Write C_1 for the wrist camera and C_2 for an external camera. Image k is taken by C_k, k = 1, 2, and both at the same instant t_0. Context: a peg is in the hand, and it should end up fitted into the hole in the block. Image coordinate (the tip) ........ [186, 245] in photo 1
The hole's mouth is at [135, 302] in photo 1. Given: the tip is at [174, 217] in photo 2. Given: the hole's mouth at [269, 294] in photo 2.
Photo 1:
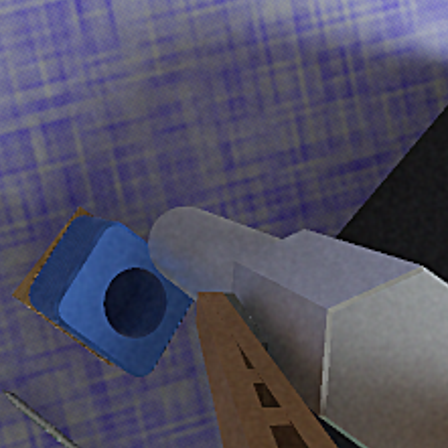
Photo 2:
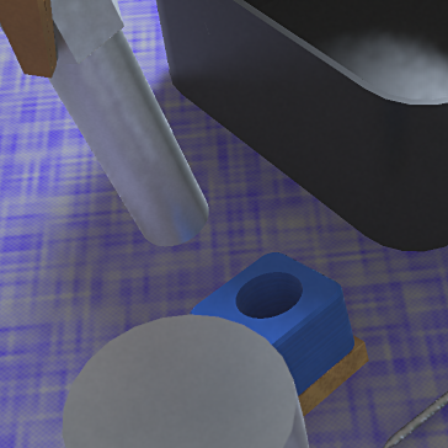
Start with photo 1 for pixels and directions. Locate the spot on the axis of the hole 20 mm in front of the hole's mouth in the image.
[169, 317]

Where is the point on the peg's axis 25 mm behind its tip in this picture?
[216, 261]

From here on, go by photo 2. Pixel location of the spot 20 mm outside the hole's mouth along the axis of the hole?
[253, 243]

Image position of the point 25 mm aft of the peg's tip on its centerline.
[142, 159]

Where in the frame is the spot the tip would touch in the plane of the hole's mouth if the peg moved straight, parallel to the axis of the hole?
[204, 296]

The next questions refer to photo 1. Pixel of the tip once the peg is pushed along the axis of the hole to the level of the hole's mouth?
[133, 232]

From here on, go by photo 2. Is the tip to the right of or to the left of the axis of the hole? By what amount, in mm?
18.7 mm left

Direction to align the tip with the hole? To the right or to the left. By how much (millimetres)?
18.7 mm right

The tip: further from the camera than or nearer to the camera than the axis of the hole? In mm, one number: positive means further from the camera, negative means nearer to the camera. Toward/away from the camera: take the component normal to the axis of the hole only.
8.9

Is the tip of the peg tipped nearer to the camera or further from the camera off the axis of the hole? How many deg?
14.0° further

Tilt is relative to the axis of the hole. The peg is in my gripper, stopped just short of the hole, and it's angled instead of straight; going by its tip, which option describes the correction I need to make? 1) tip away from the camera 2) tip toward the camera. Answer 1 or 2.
2

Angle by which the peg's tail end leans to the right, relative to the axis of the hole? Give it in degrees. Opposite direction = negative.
-5.1

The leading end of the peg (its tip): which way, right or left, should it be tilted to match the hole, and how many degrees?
Left, 5.1°

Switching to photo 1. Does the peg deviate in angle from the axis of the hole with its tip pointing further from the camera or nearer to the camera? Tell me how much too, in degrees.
13.6° further

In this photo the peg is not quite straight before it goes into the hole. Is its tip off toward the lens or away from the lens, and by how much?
Away from the lens, 13.6°
